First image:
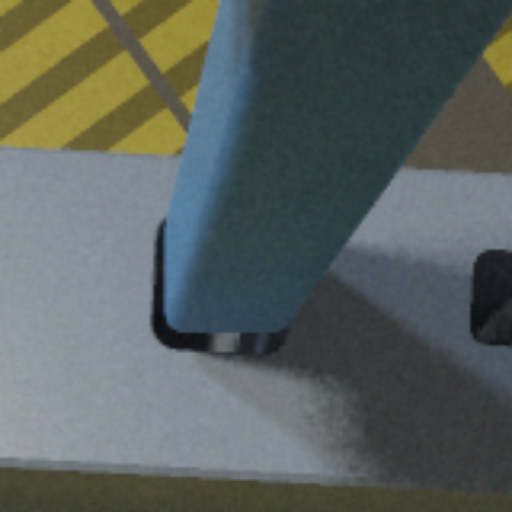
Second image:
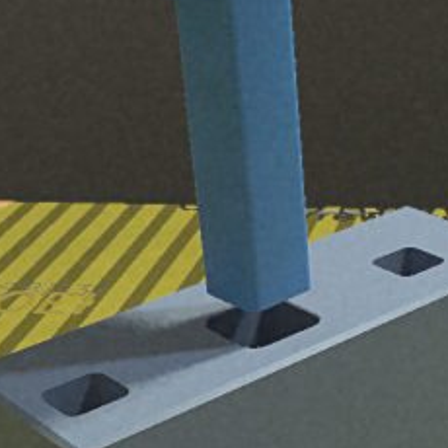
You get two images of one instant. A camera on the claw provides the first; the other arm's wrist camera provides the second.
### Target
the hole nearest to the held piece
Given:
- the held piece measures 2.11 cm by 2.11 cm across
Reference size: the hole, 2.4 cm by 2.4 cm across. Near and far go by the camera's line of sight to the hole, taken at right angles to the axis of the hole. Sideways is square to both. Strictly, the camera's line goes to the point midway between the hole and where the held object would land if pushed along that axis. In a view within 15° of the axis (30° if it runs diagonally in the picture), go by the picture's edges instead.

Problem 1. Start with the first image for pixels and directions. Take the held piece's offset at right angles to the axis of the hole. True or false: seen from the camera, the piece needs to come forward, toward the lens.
False
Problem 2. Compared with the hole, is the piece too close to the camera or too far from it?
Too close
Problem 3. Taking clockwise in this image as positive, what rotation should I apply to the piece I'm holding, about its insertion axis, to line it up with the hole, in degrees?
+2.9°
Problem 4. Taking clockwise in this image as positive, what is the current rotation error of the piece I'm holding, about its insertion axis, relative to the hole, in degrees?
-2.9°
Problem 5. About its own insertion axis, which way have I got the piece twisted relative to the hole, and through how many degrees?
Counterclockwise, through 2.9 degrees.
